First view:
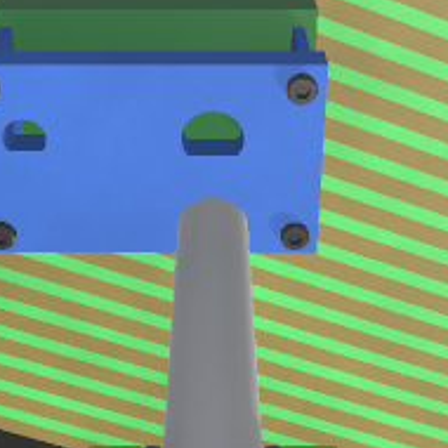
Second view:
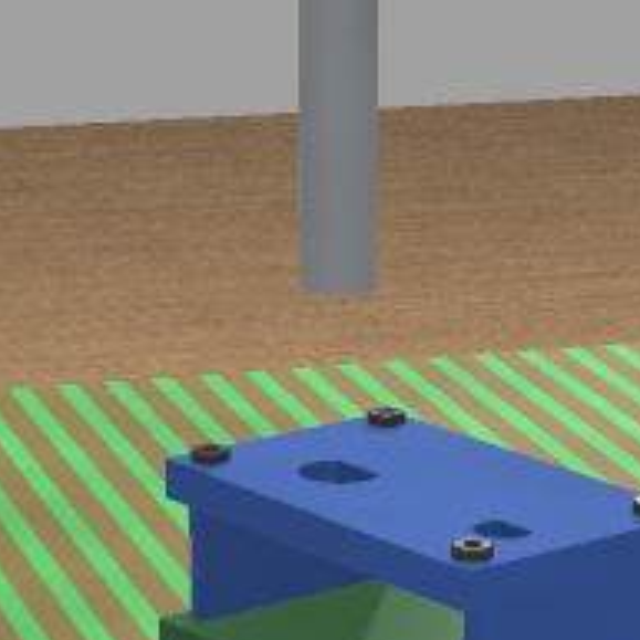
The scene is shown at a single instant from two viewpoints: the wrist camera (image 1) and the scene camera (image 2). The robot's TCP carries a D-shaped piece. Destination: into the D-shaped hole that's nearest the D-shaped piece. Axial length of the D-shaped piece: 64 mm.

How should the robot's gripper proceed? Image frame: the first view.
It's lined up and straight, so slide it straight in.
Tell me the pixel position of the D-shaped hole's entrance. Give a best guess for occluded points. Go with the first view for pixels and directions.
x=212, y=139
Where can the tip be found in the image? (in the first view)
x=212, y=227
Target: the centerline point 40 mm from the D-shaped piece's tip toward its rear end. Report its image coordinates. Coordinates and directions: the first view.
x=212, y=404
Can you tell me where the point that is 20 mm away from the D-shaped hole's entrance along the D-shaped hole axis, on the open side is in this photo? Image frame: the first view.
x=212, y=190
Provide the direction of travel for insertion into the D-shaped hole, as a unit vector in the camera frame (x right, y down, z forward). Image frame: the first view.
[0.00, -0.39, 0.92]
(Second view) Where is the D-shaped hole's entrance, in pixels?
x=339, y=471
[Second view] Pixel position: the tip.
x=339, y=285
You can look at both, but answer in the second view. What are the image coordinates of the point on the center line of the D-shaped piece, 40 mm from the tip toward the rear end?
x=338, y=41
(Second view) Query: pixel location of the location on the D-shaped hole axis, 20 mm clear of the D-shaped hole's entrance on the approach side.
x=340, y=355
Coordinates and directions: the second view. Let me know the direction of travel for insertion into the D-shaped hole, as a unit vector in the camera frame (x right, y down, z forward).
[-0.01, 0.93, 0.37]
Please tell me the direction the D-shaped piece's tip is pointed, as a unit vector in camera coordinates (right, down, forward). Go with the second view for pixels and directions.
[0.00, 0.93, 0.36]
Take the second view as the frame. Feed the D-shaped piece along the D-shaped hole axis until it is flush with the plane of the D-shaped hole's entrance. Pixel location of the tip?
x=339, y=471
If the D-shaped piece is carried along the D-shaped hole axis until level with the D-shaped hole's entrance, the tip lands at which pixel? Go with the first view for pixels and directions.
x=212, y=138
